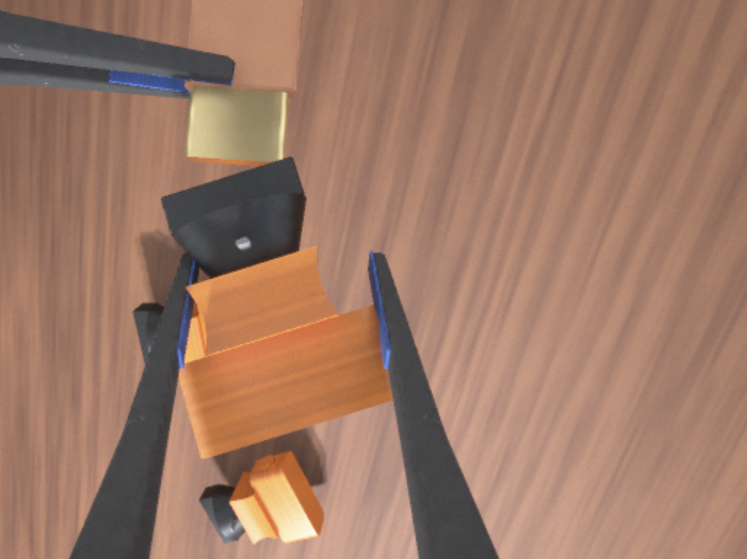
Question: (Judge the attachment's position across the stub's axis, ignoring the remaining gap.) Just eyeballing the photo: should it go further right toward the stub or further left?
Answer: It should go further right.
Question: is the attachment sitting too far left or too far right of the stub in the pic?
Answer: too far left
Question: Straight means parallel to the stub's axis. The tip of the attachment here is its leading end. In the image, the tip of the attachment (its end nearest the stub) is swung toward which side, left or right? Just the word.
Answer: left
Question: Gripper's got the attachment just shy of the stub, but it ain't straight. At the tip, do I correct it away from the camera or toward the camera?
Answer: Toward
